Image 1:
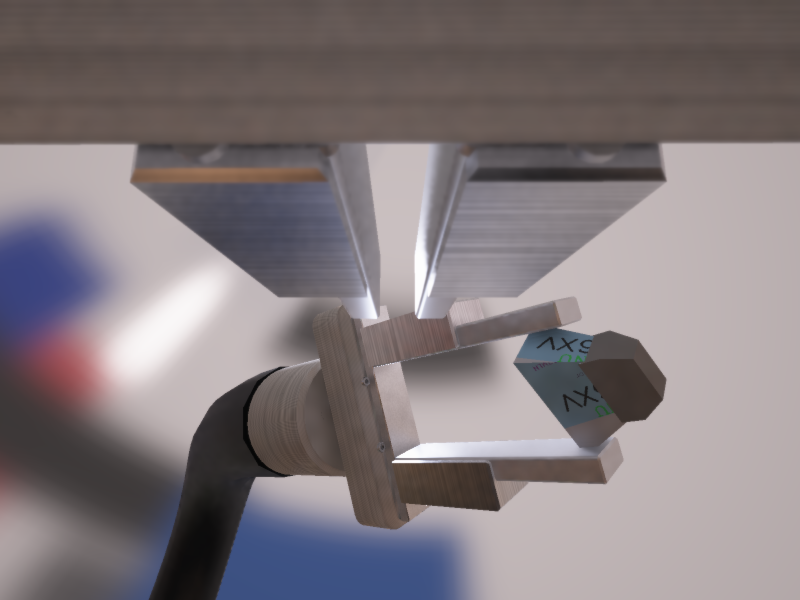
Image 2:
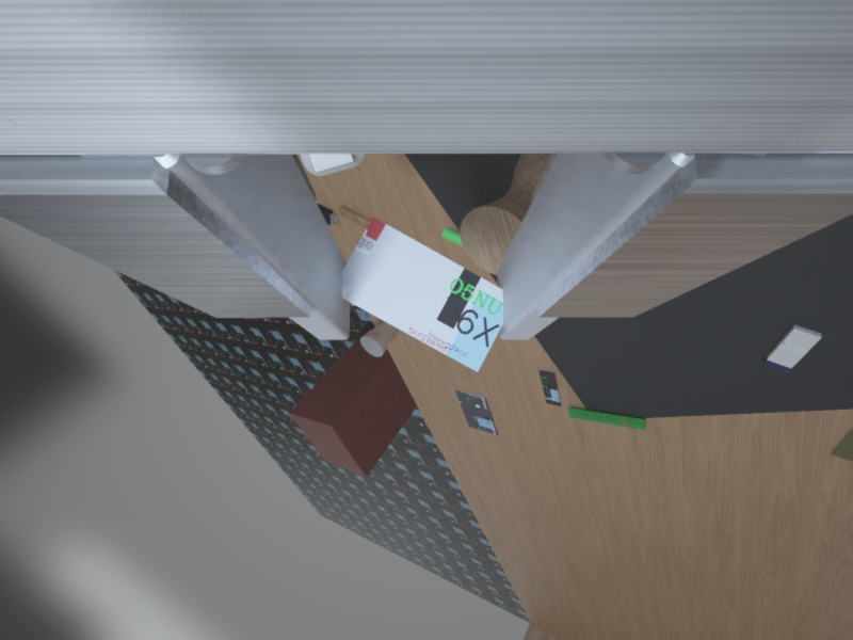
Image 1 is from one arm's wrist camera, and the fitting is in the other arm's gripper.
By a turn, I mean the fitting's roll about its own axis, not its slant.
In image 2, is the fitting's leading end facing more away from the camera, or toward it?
away
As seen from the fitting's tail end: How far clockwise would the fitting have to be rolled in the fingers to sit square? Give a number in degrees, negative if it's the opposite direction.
-29
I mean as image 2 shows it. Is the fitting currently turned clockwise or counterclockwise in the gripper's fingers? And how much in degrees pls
29° clockwise
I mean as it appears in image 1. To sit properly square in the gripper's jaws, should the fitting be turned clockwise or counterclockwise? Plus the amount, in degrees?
29° clockwise
